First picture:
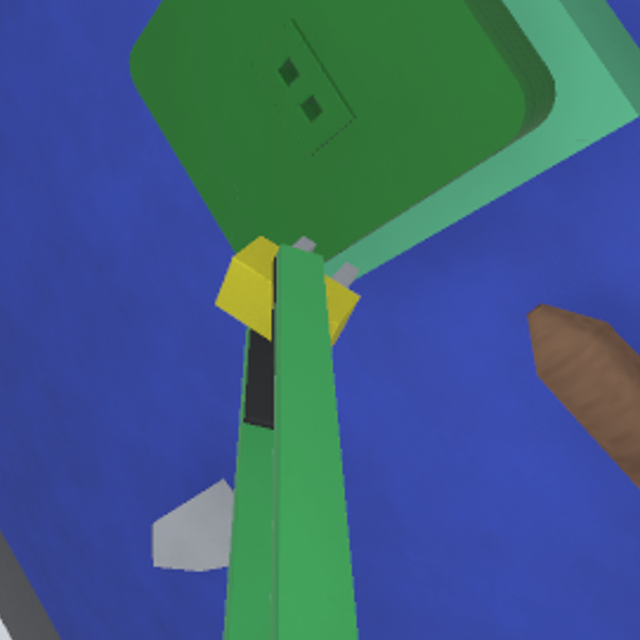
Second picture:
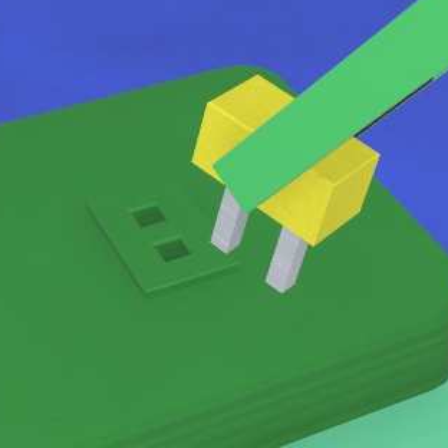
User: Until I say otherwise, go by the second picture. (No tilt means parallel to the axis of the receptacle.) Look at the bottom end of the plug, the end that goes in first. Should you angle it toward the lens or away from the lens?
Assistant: toward
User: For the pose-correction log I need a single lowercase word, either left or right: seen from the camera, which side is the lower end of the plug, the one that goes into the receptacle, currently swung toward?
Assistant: left
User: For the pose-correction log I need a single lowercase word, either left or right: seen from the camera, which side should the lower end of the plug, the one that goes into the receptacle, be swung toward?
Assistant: right
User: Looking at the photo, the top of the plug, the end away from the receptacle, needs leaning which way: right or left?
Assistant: left
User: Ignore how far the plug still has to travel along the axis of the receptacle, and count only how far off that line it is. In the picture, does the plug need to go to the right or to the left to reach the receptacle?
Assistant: It needs to go to the left.
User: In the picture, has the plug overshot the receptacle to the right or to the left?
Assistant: It has overshot to the right.
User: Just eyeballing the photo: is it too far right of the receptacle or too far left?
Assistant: It's too far right.
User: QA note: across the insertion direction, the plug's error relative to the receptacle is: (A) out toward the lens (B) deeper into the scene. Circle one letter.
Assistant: A
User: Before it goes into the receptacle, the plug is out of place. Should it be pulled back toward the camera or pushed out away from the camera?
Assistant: Pushed out
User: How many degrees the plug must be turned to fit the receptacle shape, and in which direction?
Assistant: 26° clockwise
